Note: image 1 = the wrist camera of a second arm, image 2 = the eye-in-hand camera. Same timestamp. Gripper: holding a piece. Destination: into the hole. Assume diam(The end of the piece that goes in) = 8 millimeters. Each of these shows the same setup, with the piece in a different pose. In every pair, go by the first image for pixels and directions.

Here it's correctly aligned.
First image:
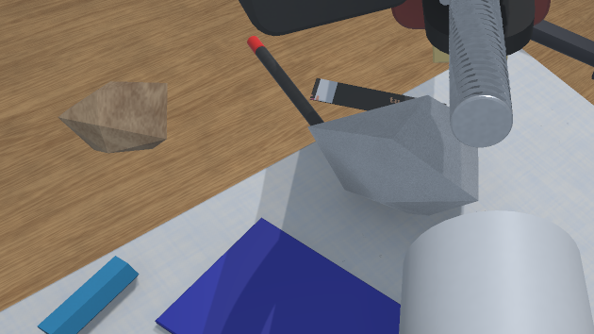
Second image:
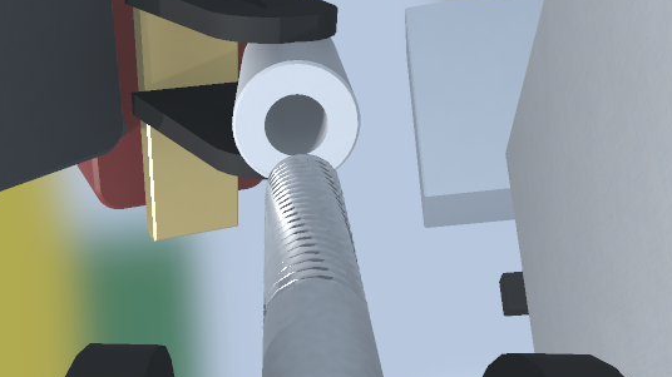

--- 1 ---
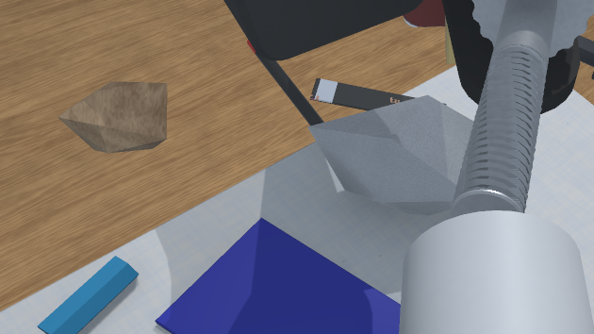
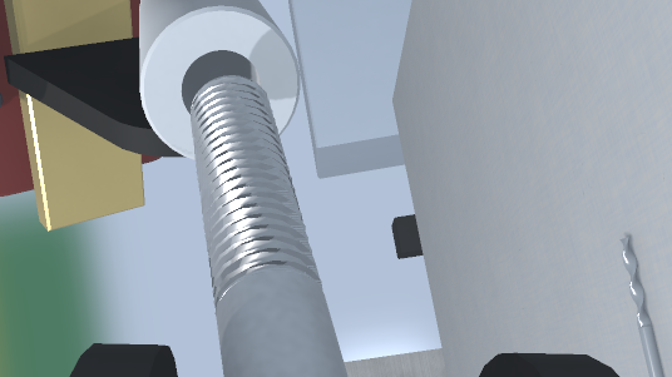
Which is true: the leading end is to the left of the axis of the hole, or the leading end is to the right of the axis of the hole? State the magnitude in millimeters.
left, 0.2 mm
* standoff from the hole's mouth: 6.6 mm

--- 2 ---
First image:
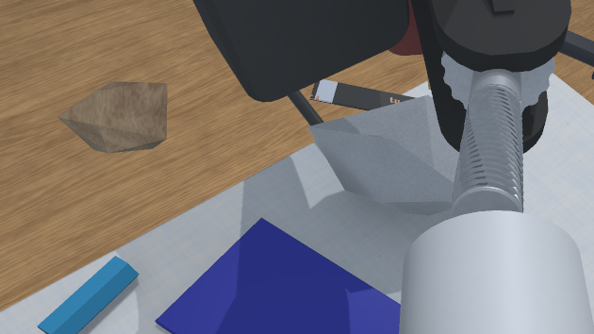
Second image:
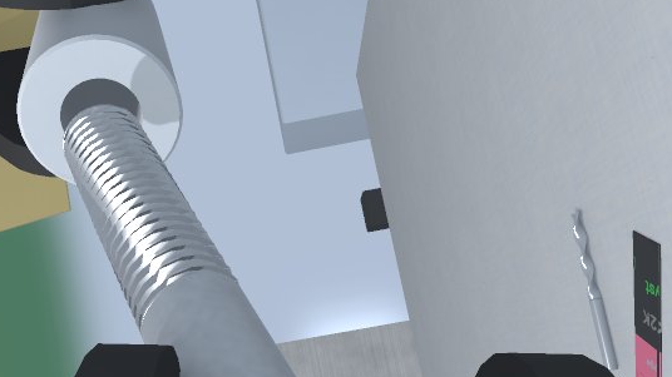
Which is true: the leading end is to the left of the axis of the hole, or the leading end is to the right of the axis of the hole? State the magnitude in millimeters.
left, 0.2 mm
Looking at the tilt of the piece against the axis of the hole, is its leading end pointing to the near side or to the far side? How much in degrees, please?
near side, 13 degrees
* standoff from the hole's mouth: 6.2 mm

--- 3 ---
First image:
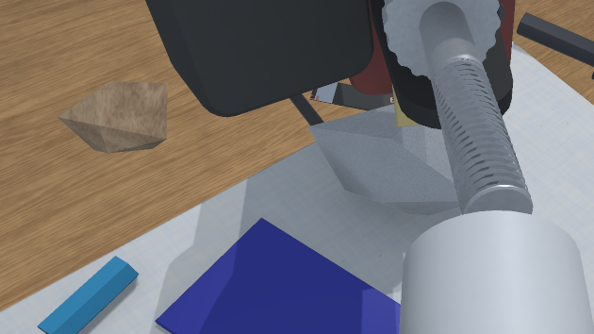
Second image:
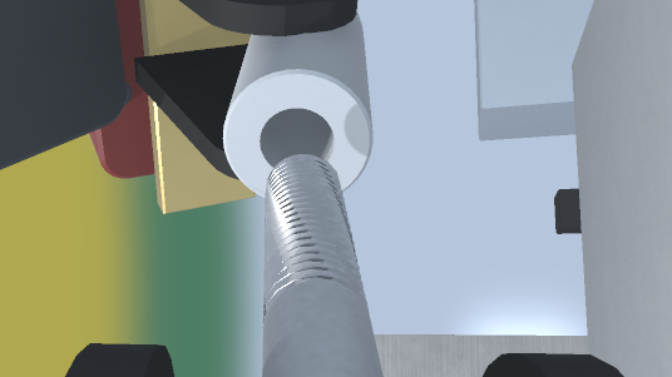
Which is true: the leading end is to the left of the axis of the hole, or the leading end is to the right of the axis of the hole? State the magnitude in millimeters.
right, 1.2 mm
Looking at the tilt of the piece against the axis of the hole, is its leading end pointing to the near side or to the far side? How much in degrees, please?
near side, 3 degrees
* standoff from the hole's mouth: 7.9 mm

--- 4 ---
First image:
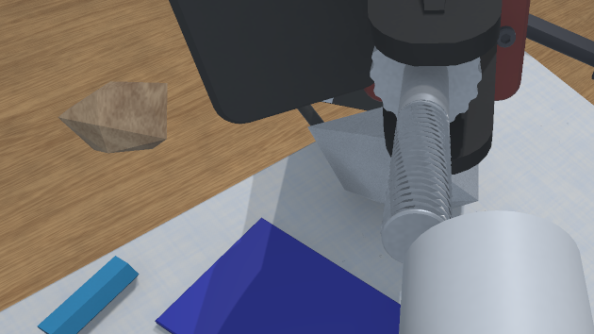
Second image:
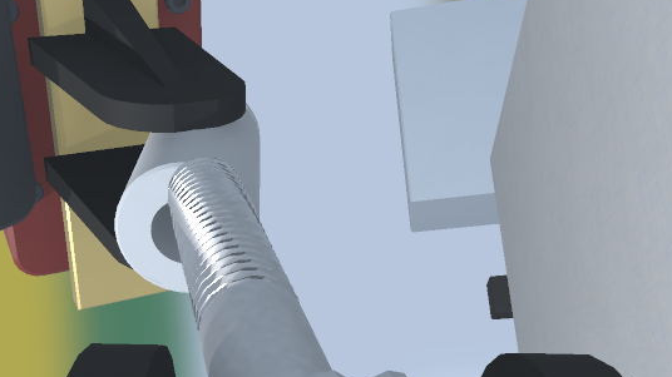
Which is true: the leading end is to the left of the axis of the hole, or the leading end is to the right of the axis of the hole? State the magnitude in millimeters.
left, 7.6 mm
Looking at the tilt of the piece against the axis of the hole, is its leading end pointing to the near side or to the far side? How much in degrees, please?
near side, 12 degrees
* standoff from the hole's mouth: 5.7 mm

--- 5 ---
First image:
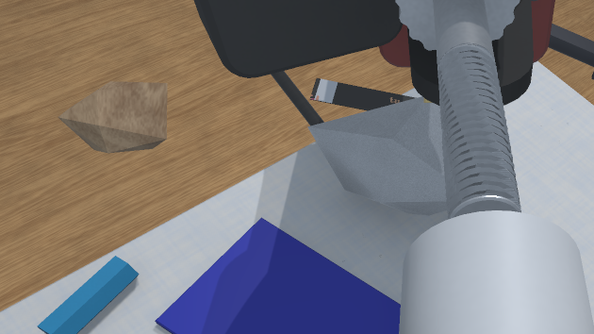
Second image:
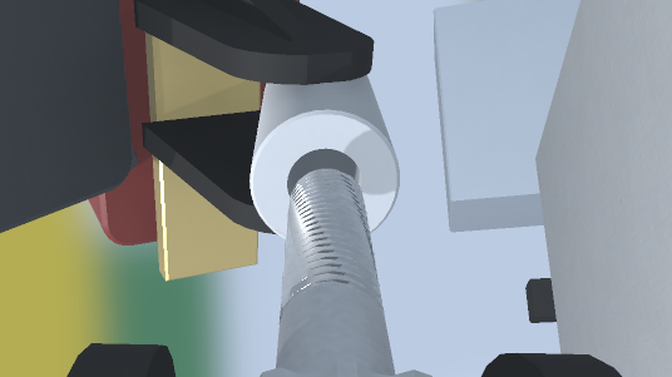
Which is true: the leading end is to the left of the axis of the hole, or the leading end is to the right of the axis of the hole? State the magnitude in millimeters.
left, 0.2 mm
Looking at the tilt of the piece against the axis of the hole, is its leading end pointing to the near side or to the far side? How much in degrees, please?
far side, 1 degree
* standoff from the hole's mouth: 5.7 mm
